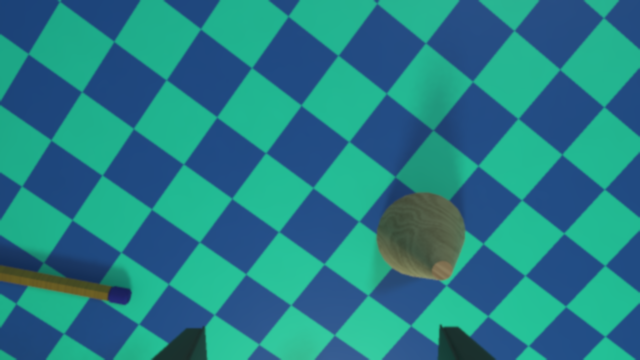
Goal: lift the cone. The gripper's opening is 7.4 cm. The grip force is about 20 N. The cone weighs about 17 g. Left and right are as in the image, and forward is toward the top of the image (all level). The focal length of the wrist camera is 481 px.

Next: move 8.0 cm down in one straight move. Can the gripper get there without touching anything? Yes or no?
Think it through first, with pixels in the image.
Path of the gripper's tip: (322, 343) to (321, 250)
Height above the table: 9.5 cm to 1.4 cm
After 5.9 cm, a finger hits the cone at (420, 265).
Answer: No

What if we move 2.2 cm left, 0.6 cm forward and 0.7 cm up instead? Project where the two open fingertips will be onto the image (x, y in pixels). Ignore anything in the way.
(129, 338) and (373, 336)

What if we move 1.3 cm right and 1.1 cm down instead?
(253, 325) and (469, 324)
